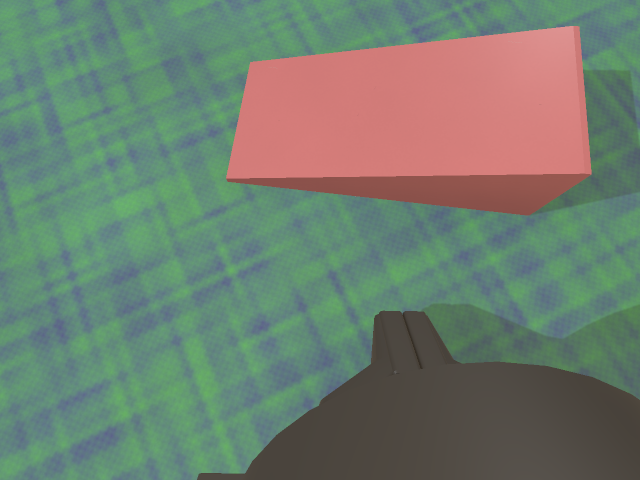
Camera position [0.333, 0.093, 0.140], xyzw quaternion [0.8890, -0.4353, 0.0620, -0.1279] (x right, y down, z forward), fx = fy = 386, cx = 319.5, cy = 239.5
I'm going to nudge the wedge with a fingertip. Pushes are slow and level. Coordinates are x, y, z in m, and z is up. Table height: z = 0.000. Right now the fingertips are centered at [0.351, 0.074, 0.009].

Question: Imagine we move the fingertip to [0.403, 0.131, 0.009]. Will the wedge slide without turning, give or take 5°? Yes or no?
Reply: No

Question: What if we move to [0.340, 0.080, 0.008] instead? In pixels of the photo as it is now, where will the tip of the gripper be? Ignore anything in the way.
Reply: [365, 360]

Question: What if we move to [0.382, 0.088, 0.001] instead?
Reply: [411, 253]
